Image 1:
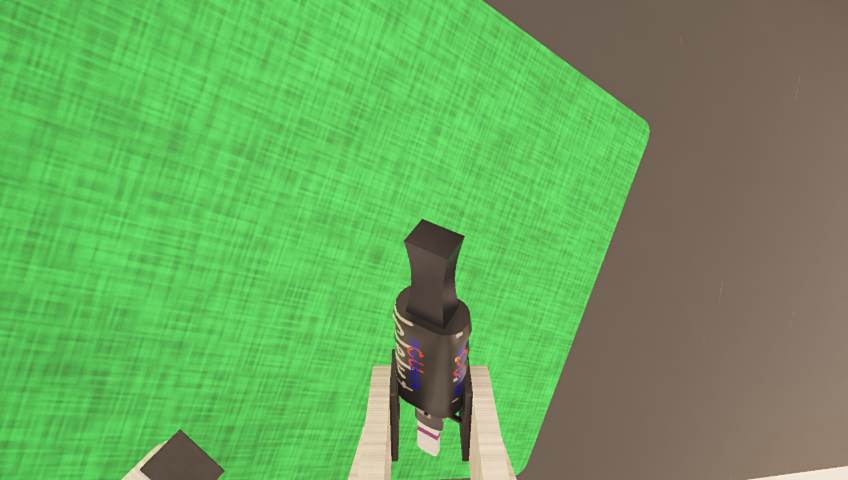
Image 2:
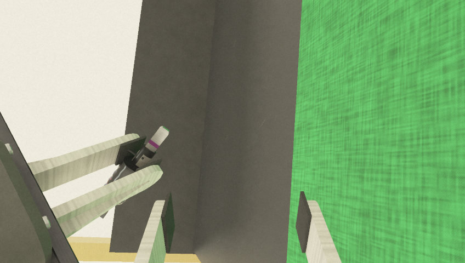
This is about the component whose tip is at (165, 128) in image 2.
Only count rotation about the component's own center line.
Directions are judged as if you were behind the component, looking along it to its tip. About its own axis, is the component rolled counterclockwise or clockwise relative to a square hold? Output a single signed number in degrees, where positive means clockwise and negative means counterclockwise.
+30

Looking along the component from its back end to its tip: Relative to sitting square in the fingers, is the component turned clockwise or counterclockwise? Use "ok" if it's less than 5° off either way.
clockwise

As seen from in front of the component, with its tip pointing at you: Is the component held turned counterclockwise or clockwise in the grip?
counterclockwise

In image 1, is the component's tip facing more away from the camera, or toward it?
away

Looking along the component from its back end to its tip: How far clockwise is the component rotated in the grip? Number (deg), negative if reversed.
+30
